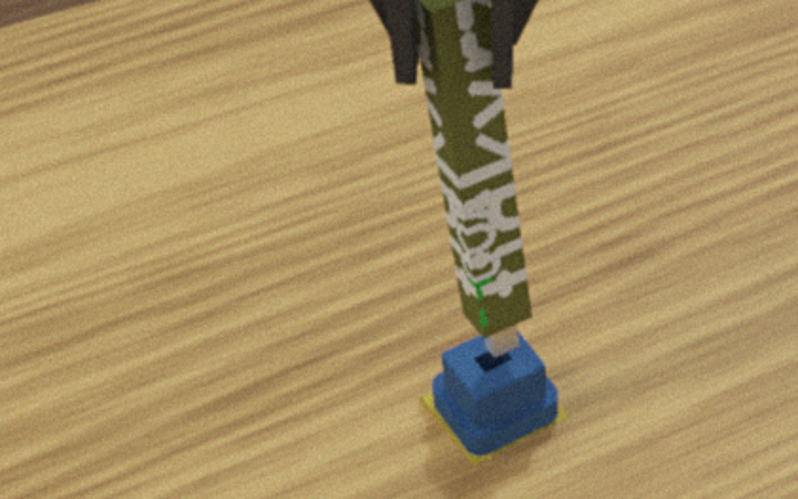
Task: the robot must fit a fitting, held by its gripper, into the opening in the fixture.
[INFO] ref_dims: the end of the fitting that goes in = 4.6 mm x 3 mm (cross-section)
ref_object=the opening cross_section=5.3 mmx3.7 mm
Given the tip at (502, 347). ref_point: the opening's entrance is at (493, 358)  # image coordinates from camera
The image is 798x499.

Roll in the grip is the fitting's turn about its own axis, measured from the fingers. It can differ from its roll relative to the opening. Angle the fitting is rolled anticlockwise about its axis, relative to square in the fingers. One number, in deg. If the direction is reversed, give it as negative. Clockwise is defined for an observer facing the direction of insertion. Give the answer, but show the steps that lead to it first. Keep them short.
Across its tip, its midline runs from (489, 352) to (515, 341)
Square in the fingers, that would run from (488, 347) to (516, 346)
So it's rolled about 31° anticlockwise
Answer: 31
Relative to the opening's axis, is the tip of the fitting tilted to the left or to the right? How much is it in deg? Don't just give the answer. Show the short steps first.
Tip at (502, 347)
50 mm back along its center line: (464, 95)
If it were straight, that would be at (490, 122)
The difference has a component of 24.8 px to the left
At about 7.12 px/mm, that's 24.8 / 7.12 = 3.5 mm
Its tail end leans asin(3.5 / 50) = 4° that way, so its tip points to the right
Answer: Right, 4°
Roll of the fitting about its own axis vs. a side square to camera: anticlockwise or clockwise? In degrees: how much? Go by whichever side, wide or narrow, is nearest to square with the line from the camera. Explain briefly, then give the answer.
Across its tip, its midline runs from (489, 352) to (515, 341)
Square to the camera, that would run from (488, 349) to (516, 344)
So it's rolled about 23° anticlockwise
Answer: Anticlockwise, 23°
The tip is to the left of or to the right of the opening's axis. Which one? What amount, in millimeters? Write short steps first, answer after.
Tip at (502, 347), opening at (493, 358)
Gap along the axis ≈ 3.1 mm
Pushed straight in, it lands at (503, 359)
Its miss has a component of 10.0 px to the right
Scale that way ≈ 6.19 px/mm
Offset = 10.0 / 6.19 = 1.6 mm
Answer: Right, 1.6 mm
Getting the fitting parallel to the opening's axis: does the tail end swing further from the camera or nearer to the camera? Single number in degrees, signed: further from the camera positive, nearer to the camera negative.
-7
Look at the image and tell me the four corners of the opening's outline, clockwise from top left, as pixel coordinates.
(473, 358), (501, 344), (513, 359), (484, 373)
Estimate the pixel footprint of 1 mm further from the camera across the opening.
4.7
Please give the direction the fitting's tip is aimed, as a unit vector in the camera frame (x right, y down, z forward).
[0.00, 0.74, 0.68]
